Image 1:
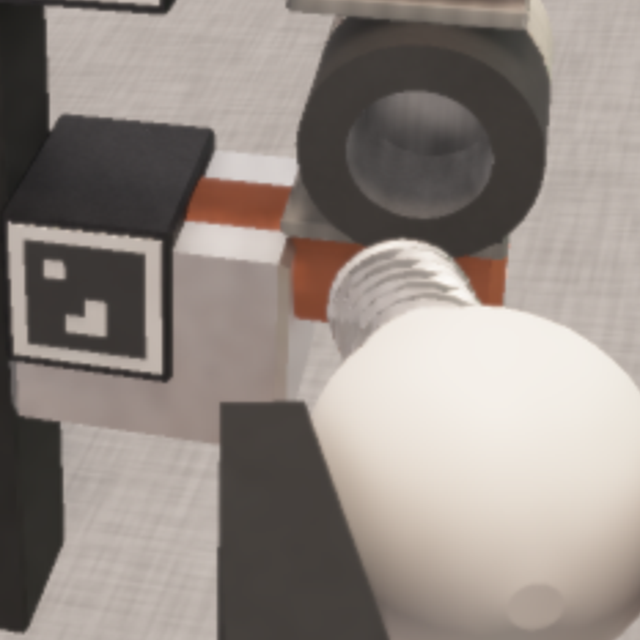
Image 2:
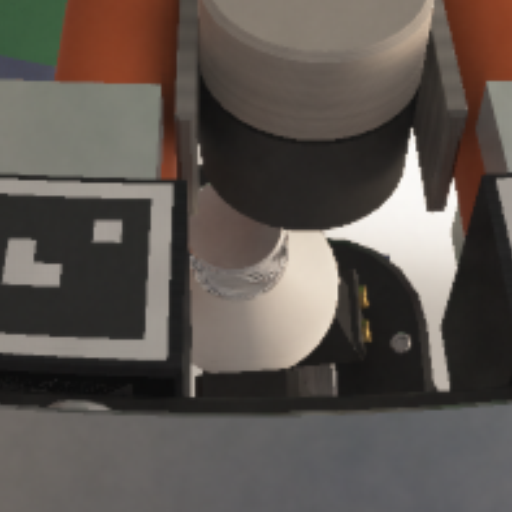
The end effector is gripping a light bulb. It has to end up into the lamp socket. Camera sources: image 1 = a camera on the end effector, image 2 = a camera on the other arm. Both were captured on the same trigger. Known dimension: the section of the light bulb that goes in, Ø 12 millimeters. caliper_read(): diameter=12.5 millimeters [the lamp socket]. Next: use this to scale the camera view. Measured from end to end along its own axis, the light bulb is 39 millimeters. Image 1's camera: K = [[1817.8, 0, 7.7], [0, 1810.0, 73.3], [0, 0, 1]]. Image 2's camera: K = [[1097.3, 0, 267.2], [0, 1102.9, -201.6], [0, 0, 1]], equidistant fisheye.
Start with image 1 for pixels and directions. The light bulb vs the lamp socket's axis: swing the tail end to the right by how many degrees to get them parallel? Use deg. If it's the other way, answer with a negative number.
-17
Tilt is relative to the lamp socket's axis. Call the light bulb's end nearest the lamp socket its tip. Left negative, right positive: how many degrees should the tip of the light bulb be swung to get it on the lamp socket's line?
17°
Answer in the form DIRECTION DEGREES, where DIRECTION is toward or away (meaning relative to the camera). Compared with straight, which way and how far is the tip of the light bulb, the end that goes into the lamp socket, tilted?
away 6
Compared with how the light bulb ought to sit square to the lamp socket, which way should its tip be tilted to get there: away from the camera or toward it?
Toward it
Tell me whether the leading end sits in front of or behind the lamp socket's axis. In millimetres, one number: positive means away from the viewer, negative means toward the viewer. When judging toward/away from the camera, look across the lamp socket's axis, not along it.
+7.0
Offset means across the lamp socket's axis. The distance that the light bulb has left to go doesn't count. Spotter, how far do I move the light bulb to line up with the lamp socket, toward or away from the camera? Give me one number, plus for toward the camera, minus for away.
+7.0 mm
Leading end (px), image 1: (396, 300)
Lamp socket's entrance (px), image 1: (418, 155)
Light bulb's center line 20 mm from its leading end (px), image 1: (457, 434)
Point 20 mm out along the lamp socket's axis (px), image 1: (394, 274)
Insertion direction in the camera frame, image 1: [0.29, -0.42, 0.86]
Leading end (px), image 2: (233, 223)
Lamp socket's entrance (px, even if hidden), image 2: (303, 149)
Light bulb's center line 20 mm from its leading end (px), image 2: (241, 272)
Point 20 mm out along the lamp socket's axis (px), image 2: (293, 258)
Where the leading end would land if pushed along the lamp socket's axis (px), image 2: (234, 151)
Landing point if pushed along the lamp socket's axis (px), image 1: (410, 225)
